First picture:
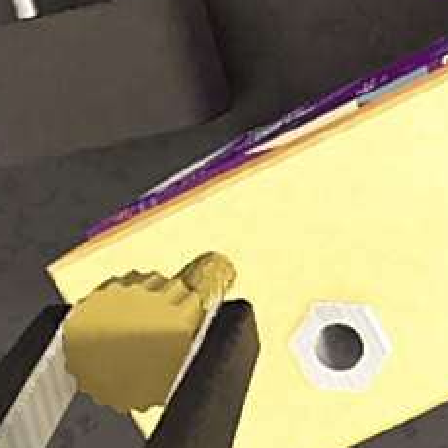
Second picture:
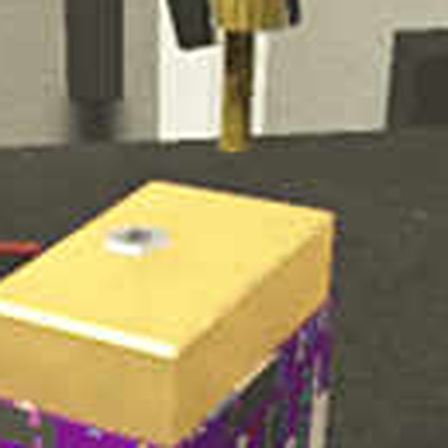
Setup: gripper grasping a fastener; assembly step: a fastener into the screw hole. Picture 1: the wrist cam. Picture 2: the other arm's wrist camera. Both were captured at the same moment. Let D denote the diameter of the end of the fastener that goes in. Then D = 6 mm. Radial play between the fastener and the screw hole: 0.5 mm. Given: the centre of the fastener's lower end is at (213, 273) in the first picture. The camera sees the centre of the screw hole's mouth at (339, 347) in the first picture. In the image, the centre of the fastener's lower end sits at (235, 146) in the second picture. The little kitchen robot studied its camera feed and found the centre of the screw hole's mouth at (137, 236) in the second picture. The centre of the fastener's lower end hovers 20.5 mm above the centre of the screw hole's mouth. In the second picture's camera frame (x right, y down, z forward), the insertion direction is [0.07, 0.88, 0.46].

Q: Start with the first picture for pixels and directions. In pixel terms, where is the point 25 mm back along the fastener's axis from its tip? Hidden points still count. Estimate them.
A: (139, 340)
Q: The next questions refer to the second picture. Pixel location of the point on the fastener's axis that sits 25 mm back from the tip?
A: (241, 6)
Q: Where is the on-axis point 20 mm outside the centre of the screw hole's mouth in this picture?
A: (137, 138)
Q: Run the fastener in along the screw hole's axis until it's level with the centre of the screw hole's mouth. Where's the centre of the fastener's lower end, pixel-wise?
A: (231, 251)
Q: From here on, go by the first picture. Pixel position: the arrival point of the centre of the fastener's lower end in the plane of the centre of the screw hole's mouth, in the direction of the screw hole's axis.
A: (259, 233)
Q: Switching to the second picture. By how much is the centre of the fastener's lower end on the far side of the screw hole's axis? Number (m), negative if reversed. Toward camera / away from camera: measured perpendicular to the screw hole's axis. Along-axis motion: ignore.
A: -0.0068
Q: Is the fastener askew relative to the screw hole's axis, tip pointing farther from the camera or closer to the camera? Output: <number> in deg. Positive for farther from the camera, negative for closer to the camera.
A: -1
